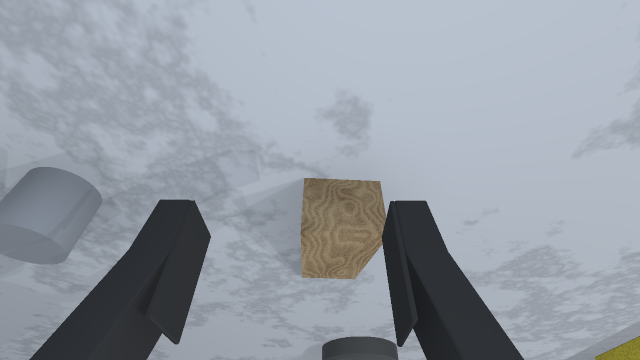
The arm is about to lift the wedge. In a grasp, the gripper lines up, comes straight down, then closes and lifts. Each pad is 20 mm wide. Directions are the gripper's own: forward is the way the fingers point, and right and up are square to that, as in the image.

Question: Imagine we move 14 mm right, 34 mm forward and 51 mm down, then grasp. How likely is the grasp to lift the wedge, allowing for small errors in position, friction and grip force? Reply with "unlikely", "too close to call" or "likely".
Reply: likely
